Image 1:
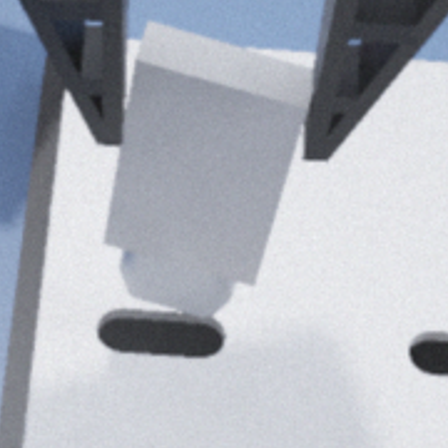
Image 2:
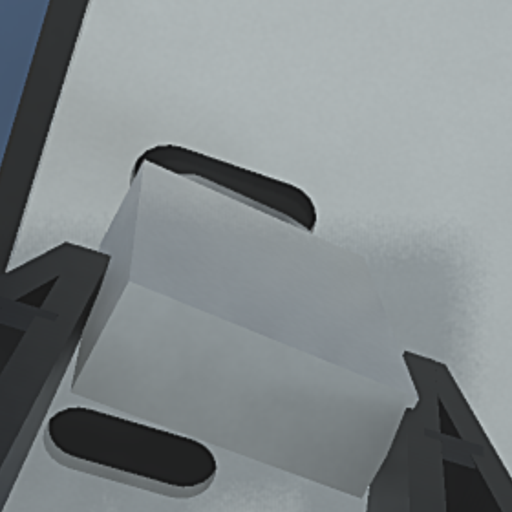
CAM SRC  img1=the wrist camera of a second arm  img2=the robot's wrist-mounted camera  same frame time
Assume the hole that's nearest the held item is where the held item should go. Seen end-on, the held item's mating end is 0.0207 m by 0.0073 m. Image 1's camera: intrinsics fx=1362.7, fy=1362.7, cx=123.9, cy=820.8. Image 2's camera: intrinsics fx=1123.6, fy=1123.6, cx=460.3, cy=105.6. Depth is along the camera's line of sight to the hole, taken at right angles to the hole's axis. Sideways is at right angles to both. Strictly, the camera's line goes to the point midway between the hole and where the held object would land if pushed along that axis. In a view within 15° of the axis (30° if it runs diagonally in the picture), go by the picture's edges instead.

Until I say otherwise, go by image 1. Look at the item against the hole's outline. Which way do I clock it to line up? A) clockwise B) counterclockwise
B

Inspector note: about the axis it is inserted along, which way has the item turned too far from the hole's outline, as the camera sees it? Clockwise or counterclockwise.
clockwise

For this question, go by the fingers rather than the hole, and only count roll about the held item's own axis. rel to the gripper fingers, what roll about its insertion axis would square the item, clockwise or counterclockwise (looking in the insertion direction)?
counterclockwise

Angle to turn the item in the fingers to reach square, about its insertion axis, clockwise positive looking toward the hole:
-8°

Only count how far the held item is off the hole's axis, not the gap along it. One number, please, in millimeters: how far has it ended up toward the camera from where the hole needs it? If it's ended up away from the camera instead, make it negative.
-1.9 mm

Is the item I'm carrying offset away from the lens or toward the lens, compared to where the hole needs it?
It's offset away from the lens.

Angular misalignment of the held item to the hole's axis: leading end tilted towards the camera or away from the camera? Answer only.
towards

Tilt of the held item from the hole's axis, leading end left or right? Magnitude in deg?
left, 8°

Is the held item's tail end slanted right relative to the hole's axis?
yes

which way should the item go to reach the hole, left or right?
left
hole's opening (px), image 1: (161, 333)
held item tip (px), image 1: (172, 297)
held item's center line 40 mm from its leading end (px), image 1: (222, 83)
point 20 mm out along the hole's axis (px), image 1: (166, 251)
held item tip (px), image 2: (232, 217)
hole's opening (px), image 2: (224, 200)
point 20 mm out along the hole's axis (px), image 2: (196, 279)
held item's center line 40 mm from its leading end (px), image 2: (249, 378)
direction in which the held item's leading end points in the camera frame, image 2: [-0.23, -0.25, 0.94]
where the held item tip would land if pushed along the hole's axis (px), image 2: (240, 192)
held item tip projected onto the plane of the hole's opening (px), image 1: (170, 325)

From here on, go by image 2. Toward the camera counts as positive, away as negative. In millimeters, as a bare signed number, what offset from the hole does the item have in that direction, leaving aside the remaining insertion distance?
1.8

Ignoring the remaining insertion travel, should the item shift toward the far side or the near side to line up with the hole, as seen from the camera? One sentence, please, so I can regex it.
It should shift toward the far side.
